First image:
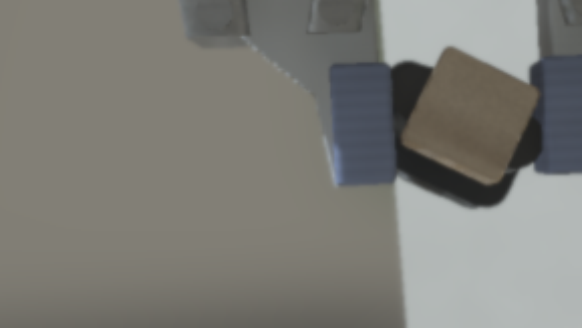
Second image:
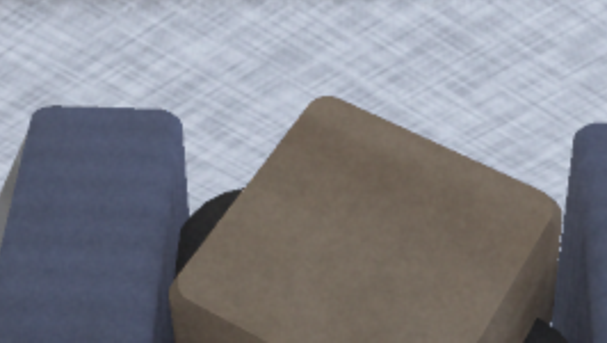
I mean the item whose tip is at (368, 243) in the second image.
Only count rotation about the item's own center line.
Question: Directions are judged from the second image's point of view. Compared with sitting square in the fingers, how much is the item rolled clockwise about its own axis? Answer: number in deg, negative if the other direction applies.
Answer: 29
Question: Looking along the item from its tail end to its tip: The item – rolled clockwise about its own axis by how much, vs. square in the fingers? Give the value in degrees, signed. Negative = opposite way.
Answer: -29
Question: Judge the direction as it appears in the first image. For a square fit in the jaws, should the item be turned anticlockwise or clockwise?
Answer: Anticlockwise
